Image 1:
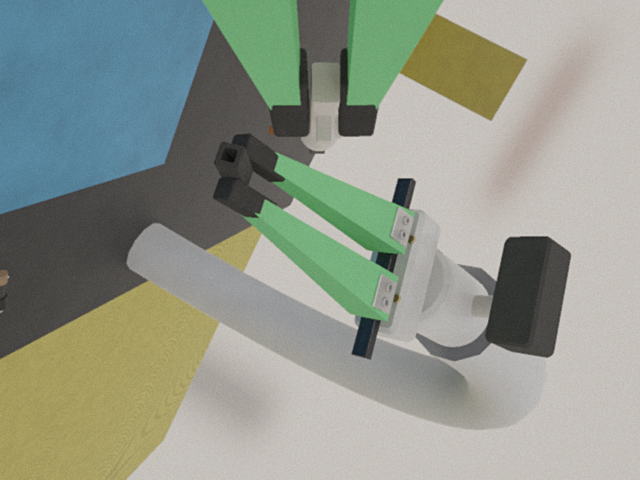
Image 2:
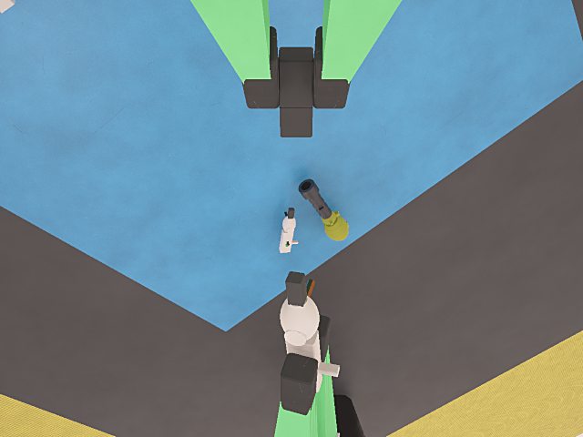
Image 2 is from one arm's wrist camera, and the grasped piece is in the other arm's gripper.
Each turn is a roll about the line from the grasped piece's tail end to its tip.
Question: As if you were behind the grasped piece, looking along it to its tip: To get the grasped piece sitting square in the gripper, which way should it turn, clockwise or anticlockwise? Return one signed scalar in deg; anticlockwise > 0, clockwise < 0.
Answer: 0
